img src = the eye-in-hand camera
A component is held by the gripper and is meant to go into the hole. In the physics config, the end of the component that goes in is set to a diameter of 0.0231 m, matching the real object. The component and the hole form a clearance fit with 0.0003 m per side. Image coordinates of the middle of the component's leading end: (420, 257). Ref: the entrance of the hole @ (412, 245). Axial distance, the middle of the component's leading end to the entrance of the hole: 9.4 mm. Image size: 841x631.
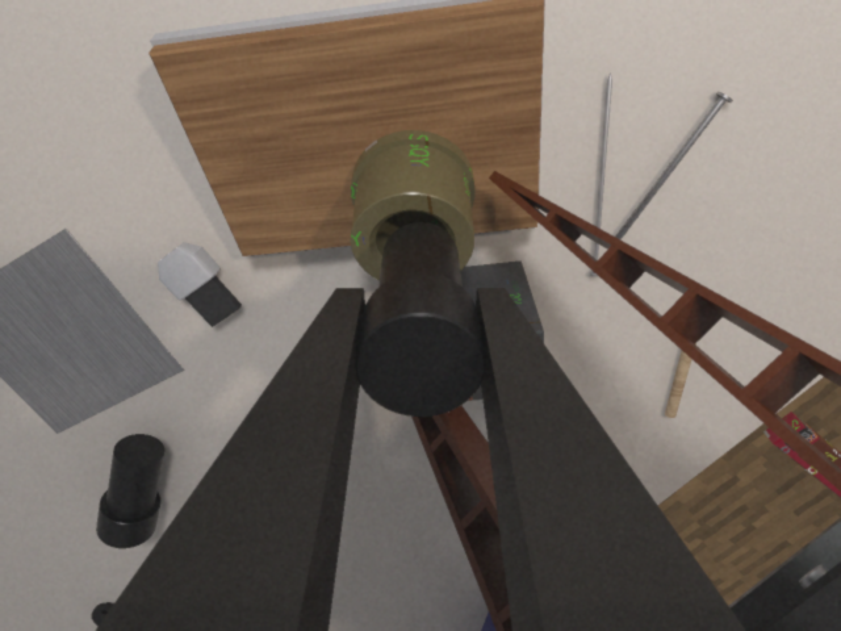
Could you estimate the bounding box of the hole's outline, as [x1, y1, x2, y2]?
[375, 215, 449, 272]

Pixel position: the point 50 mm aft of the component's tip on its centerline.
(420, 354)

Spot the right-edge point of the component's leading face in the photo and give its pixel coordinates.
(458, 257)

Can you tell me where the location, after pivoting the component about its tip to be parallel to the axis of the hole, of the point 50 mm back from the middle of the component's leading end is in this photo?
(421, 393)

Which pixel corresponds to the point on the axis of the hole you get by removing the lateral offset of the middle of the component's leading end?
(412, 265)

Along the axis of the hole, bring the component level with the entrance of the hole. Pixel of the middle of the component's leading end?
(420, 237)

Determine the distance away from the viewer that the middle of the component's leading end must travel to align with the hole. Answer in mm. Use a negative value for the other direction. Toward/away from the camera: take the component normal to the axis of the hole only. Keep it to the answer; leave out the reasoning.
3.0

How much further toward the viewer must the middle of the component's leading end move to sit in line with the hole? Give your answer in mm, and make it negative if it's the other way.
-3.0

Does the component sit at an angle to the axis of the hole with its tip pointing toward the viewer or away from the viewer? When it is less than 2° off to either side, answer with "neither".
away

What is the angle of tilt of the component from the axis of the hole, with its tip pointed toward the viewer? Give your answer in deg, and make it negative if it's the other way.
-15
